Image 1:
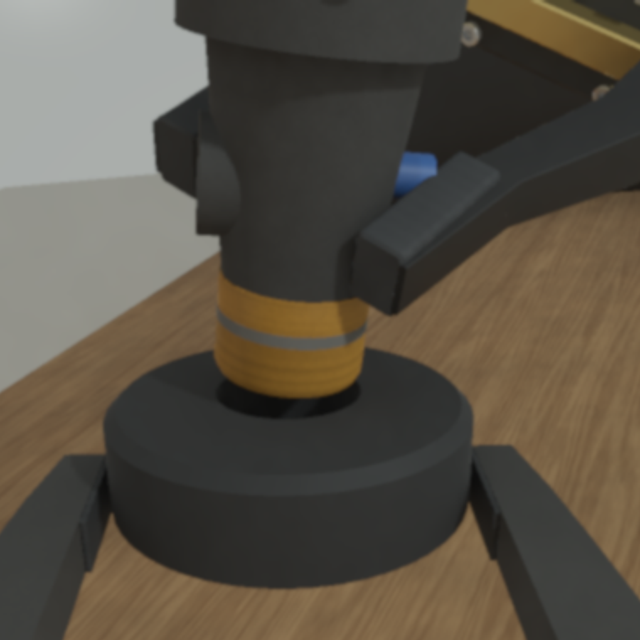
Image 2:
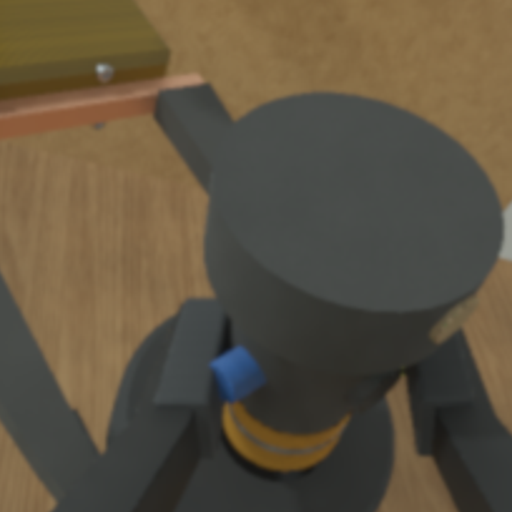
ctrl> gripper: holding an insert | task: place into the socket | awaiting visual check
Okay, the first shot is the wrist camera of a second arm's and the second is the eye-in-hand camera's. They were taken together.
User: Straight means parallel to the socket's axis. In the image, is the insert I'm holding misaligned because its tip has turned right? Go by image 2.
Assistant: Yes

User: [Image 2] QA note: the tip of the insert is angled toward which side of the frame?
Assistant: Right

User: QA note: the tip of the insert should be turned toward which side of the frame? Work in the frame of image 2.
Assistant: Left
